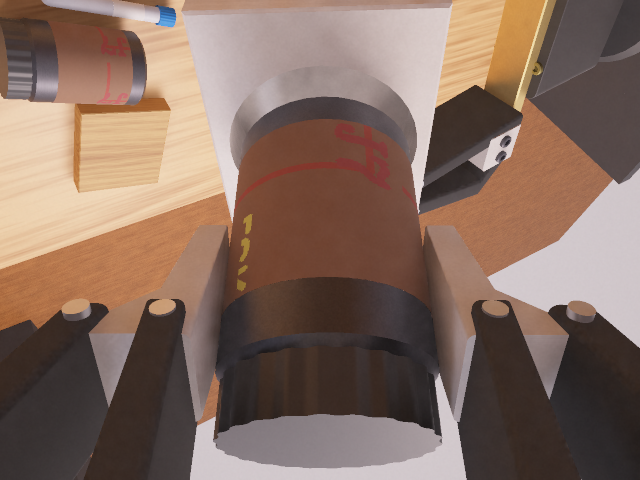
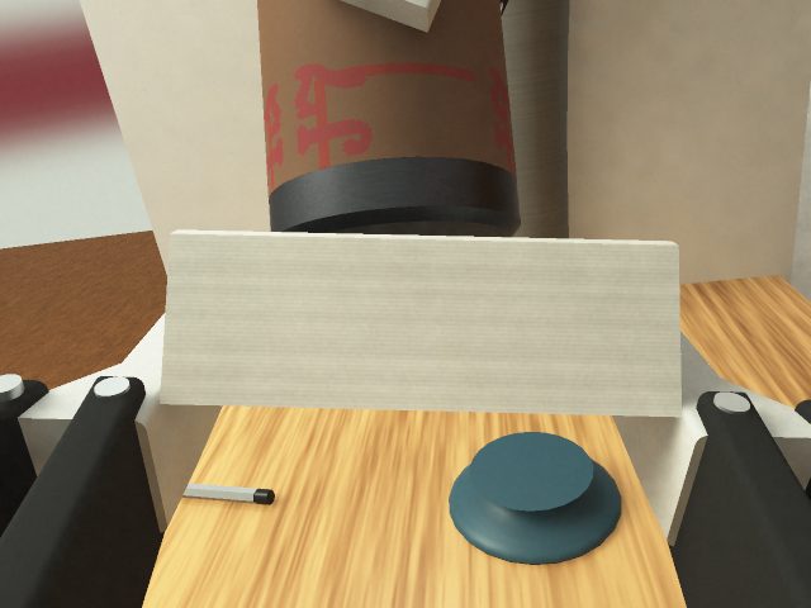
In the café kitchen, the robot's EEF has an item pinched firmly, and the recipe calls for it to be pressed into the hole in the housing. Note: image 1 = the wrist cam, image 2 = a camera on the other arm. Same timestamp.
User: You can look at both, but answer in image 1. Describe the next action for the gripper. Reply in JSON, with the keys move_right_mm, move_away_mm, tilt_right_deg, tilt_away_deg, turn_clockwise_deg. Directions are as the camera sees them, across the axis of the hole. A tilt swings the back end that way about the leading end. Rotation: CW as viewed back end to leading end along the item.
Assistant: {"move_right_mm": -0.5, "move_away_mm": 0.0, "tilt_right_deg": 0, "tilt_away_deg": -6, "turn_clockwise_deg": 0}
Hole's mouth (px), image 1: (323, 149)
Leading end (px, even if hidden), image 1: (325, 158)
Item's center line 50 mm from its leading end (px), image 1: (326, 315)
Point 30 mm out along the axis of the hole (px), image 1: (323, 226)
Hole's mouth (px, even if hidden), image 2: (397, 266)
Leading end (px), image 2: (397, 248)
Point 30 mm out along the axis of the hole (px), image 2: (401, 118)
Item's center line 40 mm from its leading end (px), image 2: (382, 52)
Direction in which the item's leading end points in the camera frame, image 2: [0.08, 0.99, -0.10]
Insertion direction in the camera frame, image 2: [-0.02, 0.99, -0.10]
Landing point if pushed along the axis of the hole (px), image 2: (396, 266)
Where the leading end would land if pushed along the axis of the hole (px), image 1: (325, 150)
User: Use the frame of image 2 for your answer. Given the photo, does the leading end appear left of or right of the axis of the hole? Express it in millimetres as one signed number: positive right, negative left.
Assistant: -0.1
